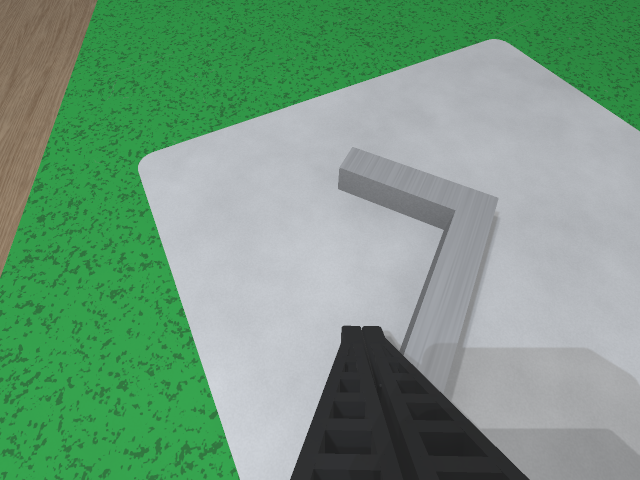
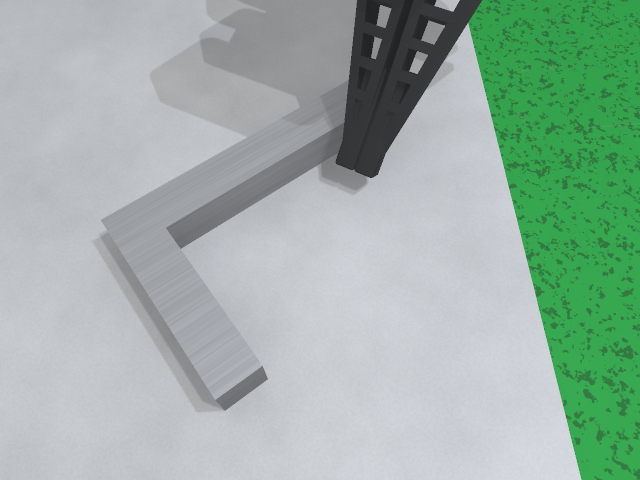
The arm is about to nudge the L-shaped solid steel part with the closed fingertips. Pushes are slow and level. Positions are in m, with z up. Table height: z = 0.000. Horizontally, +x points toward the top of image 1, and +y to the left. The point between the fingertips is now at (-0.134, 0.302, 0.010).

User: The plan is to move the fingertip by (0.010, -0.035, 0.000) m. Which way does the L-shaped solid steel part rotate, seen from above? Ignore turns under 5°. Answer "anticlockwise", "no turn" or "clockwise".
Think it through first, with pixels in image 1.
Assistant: The push goes from (361, 336) to (442, 312).
In image 1, it goes mostly right.
The center of mass is at (424, 261).
The push's line passes below the center of mass.
Pushing right, below the center of mass, turns it counterclockwise.
Answer: anticlockwise
